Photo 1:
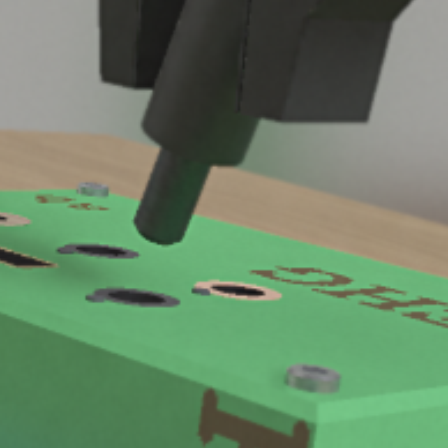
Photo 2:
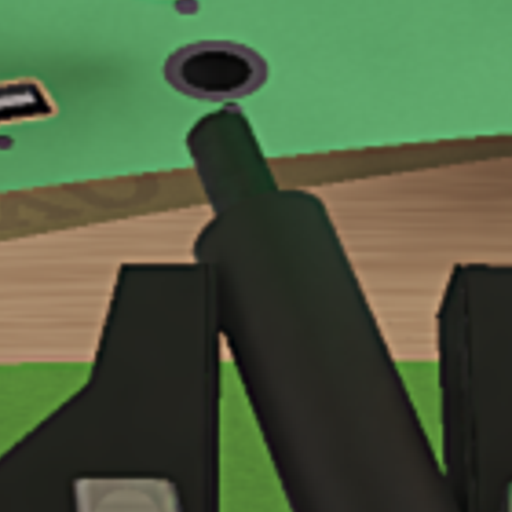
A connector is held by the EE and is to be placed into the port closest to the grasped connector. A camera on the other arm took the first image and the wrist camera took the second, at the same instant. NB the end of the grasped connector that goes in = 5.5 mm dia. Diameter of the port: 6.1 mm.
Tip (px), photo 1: (155, 236)
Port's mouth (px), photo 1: (136, 297)
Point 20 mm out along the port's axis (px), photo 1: (160, 103)
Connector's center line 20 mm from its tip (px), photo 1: (224, 58)
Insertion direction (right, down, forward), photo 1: [-0.10, 0.97, 0.24]
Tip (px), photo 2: (214, 125)
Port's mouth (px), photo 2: (216, 71)
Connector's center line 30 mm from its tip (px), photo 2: (348, 448)
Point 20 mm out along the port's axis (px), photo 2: (212, 280)
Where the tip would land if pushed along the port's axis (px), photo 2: (215, 62)
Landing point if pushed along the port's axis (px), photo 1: (148, 297)
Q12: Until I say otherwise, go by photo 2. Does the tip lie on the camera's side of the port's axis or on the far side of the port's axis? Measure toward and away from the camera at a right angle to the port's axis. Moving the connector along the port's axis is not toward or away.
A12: Camera's side
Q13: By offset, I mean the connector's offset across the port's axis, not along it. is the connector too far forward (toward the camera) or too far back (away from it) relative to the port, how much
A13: too far forward, 1.4 mm
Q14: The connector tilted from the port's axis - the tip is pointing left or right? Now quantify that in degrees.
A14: Left, 19°
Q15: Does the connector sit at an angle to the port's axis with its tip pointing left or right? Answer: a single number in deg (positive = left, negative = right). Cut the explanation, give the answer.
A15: 19
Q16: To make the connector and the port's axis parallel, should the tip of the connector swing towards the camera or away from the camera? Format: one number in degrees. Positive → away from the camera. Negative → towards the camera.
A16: -4
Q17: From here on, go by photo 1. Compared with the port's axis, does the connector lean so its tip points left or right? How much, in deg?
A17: Left, 13°
